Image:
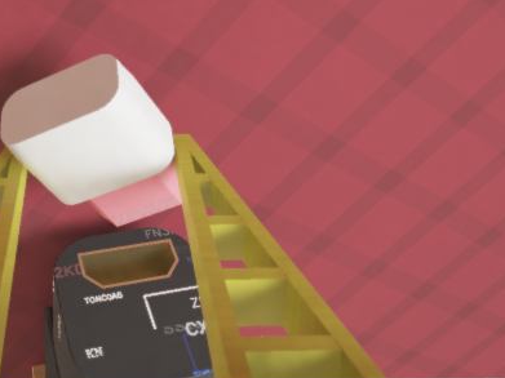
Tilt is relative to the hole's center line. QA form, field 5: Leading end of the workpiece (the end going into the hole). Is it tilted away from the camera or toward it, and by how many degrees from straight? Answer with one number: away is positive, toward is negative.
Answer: 13°
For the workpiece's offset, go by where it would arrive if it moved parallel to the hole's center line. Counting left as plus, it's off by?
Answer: -2.7 mm
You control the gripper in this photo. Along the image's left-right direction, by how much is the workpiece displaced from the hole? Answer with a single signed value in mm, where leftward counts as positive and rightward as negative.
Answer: -2.7 mm
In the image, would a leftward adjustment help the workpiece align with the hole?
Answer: Yes
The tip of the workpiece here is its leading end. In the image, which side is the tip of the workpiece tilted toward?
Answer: Right
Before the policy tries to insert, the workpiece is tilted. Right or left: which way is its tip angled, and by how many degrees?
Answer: Right, 30 degrees
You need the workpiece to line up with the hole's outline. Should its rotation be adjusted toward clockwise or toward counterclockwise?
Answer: It should be adjusted toward counterclockwise.
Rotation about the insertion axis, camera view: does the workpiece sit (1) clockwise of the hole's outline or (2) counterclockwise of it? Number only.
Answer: 1
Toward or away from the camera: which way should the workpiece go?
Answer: Away from the camera
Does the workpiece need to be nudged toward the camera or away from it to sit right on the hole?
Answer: Away from it
